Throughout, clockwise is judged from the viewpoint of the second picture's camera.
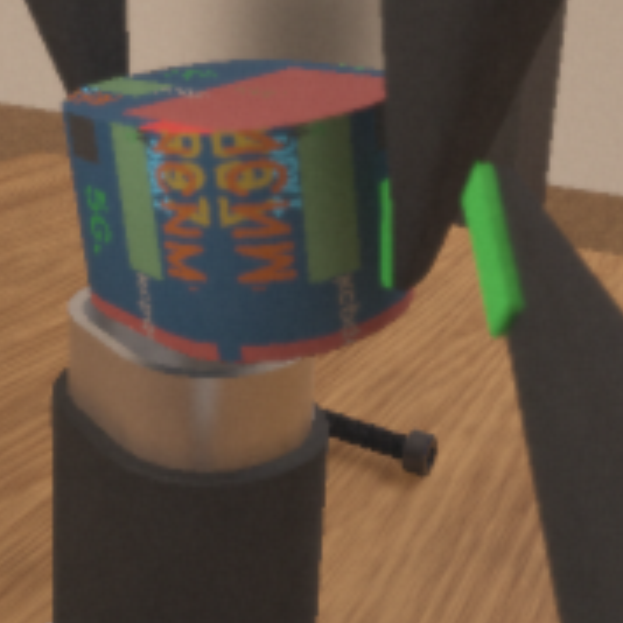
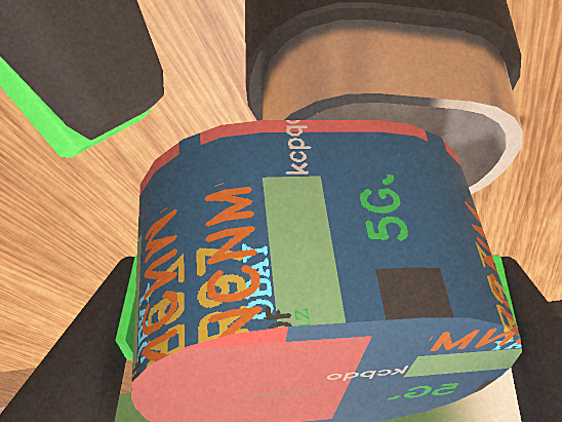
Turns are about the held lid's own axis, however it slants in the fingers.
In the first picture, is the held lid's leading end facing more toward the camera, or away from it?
away
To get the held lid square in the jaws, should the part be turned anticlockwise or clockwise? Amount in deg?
7.3 degrees anticlockwise
